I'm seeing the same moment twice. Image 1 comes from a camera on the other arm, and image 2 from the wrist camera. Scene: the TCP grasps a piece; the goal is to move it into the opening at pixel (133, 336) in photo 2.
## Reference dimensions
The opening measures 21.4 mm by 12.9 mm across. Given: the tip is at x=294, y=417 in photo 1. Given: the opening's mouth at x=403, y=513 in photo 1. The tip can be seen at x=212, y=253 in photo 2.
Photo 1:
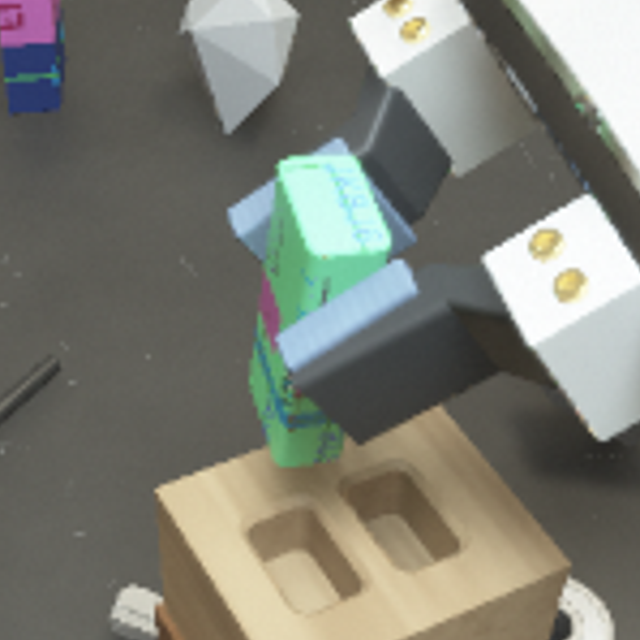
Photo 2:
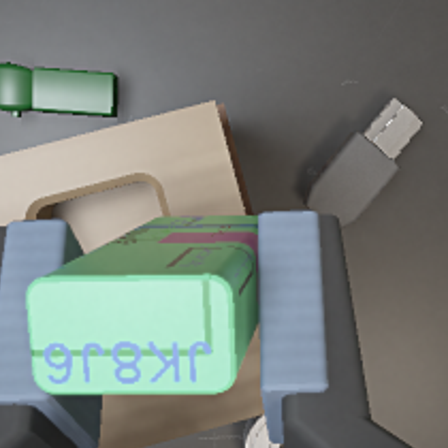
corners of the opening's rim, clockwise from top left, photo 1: x=340, y=484, x=402, y=460, x=467, y=543, x=403, y=569
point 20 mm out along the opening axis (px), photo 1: x=414, y=432
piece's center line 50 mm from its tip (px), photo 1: x=333, y=203
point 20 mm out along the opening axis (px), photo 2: x=117, y=364
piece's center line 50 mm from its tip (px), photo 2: x=131, y=335
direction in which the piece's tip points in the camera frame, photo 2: [0.06, -0.19, 0.98]
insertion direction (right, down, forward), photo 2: [-0.08, -0.14, 0.99]
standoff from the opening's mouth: 12 mm
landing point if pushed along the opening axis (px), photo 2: x=214, y=245
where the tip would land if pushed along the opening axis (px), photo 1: x=293, y=467
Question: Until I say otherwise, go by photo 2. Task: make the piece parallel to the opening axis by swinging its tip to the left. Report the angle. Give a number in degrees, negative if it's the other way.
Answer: 7.9
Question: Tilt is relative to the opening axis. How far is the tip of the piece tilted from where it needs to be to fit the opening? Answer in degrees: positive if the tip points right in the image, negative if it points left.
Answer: +7.9°
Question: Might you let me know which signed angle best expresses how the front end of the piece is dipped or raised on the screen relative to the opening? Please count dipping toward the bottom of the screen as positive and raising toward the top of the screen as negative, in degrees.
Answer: -2.9°
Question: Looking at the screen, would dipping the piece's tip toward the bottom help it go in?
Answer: Yes
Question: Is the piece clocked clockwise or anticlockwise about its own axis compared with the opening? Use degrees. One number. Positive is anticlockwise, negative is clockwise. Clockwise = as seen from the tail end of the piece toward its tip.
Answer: -13.1
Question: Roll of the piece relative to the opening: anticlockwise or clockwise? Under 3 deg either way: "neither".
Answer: clockwise
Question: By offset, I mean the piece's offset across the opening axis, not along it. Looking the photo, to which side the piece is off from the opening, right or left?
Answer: Right
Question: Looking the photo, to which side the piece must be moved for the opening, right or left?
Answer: Left
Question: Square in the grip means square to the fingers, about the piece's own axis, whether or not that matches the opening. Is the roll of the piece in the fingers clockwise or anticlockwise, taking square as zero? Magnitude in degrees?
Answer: clockwise, 0.5 deg
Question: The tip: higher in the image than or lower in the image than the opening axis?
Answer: higher
